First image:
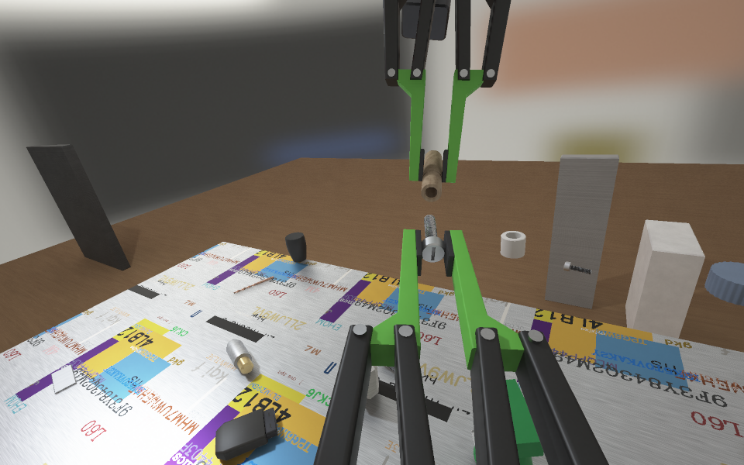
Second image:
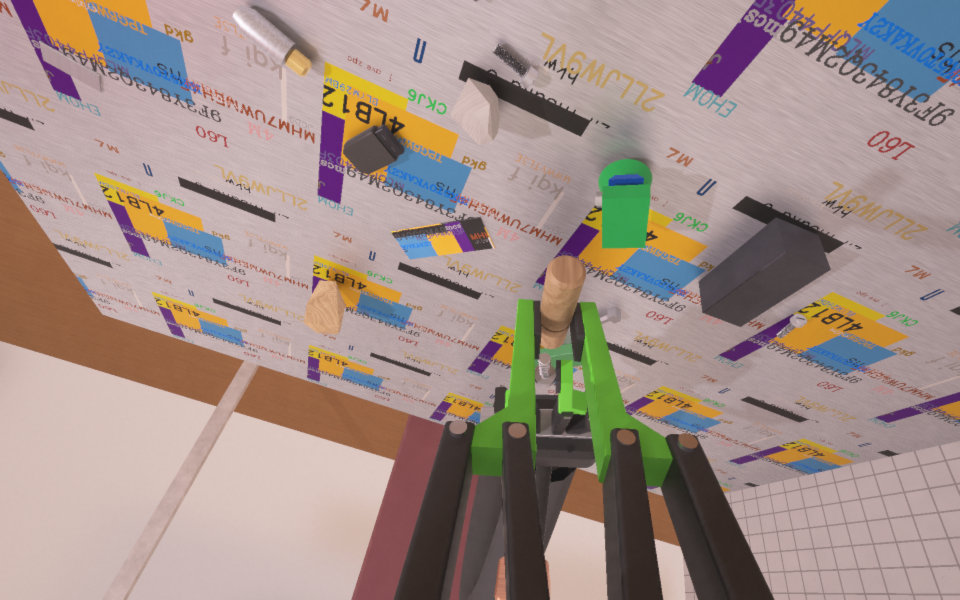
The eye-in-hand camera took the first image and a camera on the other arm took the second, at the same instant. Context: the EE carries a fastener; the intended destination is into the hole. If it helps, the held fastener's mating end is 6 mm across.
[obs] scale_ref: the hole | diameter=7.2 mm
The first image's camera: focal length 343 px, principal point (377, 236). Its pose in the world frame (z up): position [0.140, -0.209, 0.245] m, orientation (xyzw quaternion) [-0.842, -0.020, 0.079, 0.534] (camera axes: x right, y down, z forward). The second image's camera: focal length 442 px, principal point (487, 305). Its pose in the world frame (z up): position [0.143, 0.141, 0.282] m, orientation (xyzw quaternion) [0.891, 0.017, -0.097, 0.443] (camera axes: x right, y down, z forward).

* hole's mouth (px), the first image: (431, 193)
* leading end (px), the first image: (429, 219)
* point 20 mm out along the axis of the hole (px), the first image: (430, 210)
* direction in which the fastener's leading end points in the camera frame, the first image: [0.06, -0.59, 0.80]
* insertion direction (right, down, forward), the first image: [0.15, -0.59, 0.79]
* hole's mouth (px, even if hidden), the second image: (550, 335)
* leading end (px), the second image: (544, 358)
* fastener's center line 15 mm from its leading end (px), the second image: (544, 368)
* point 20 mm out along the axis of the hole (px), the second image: (546, 352)
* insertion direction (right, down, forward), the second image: [-0.03, -0.45, -0.89]
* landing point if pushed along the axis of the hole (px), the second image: (550, 335)
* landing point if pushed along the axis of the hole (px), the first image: (430, 193)
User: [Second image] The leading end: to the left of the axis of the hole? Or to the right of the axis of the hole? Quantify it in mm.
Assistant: 0.2 mm left
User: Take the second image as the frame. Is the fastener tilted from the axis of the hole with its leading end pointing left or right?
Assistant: left
